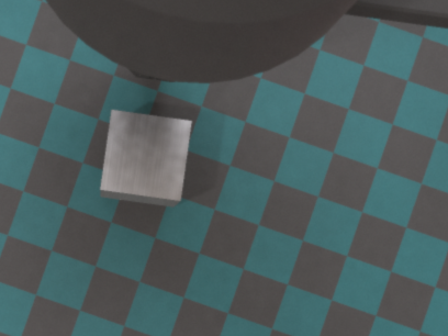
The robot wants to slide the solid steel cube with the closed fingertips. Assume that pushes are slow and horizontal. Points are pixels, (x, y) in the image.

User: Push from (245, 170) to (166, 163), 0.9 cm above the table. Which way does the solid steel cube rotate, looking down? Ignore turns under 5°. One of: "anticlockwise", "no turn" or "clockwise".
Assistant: no turn
